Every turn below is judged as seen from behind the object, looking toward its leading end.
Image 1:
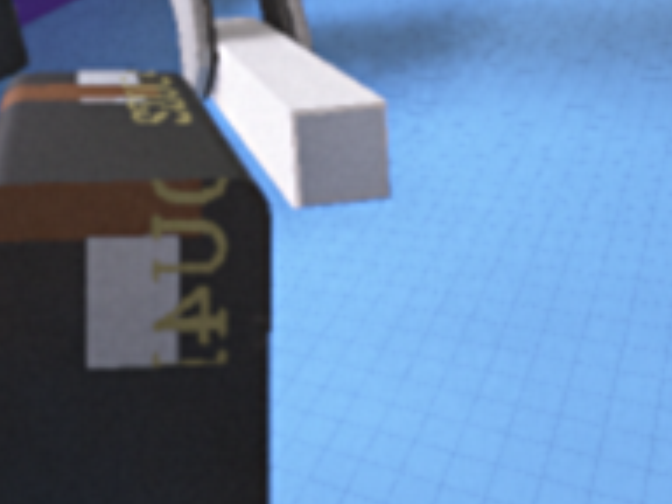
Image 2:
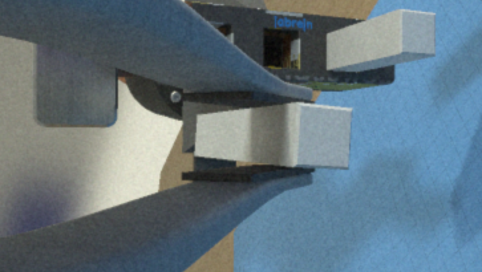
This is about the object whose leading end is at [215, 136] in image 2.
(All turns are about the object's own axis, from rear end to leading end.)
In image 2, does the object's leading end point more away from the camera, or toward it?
away
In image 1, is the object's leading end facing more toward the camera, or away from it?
toward
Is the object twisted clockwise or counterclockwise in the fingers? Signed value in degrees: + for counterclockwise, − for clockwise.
-4
